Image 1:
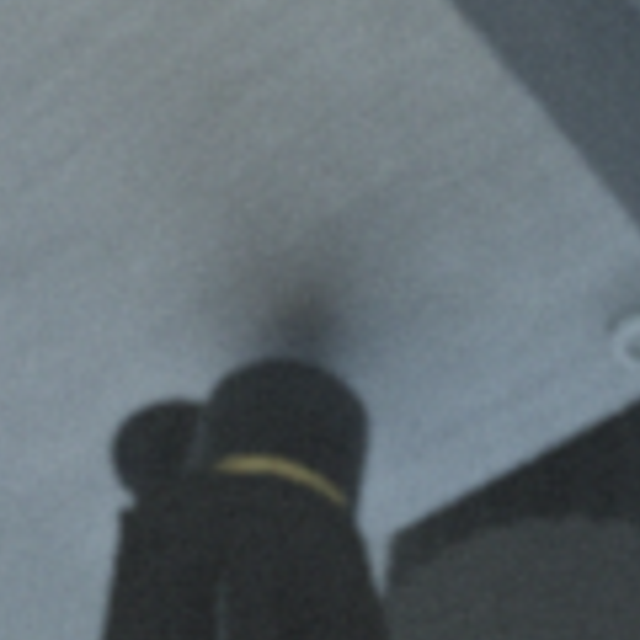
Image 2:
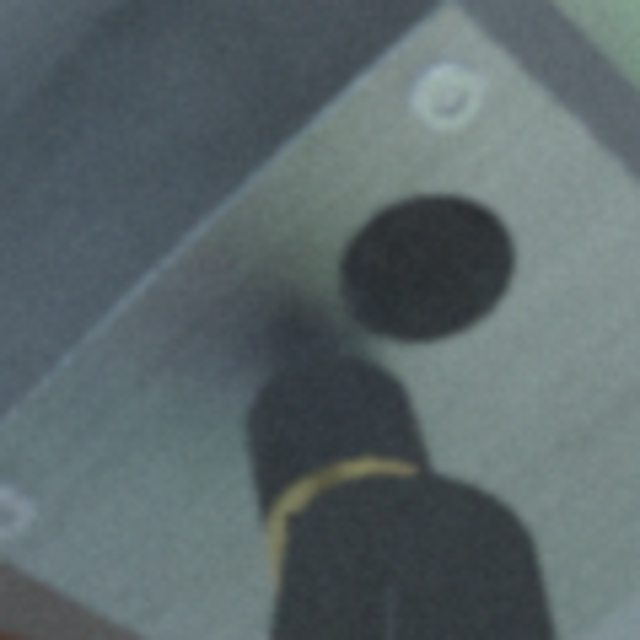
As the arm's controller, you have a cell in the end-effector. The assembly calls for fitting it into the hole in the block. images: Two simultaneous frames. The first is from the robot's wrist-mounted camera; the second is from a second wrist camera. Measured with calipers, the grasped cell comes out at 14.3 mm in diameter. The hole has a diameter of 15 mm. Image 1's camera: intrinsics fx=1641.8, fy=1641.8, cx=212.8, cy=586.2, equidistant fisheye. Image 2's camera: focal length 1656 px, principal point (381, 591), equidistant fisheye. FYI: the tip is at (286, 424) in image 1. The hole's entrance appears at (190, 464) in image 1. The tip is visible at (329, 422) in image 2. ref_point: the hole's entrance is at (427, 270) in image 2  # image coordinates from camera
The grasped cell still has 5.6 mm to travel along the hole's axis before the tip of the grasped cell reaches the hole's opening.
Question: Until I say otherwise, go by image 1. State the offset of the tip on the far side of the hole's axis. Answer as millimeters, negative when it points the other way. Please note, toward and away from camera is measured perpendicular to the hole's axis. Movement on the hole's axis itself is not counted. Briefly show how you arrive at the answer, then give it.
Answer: Image 1: tip at (286, 424), hole at (190, 464)
Image 2: tip at (329, 422), hole at (427, 270)
Let g be the gap along the axis, d the offset away from image 1's camera, and s the offset to the right in image 1
s ≈ 7.3 mm
In image 1 it looks -5.4 mm out along the axis: 0.65 g + 0.76 d - 0.03 s = -5.4
In image 2 it looks 8.9 mm out along the axis: 0.59 g - 0.72 d - 0.38 s = 8.9
Solving: g = 5.6 mm, d = -11.6 mm
=> -11.6

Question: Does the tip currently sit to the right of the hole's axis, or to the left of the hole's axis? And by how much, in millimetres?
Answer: 7.3 mm right

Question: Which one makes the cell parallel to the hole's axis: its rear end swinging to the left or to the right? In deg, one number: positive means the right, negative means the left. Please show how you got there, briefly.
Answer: Tip at (286, 424)
10 mm back along its center line: (270, 501)
If it were straight, that would be at (270, 501)
The difference has a component of 0.0 px to the left
At about 12.65 px/mm, that's 0.0 / 12.65 = 0.0 mm
Its rear end leans asin(0.0 / 10) = 0° that way
=> 0
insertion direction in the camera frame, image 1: [0.16, -0.68, 0.71]
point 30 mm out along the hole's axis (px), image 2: (516, 512)
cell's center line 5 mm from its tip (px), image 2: (338, 460)
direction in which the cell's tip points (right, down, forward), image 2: [-0.18, -0.70, 0.69]
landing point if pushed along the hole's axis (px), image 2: (318, 381)
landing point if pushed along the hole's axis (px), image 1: (295, 384)

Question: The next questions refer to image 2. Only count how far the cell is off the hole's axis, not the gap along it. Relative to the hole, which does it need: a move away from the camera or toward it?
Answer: toward

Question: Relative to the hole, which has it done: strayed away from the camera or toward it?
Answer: away

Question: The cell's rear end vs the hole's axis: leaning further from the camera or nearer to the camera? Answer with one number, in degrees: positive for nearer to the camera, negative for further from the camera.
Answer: 0
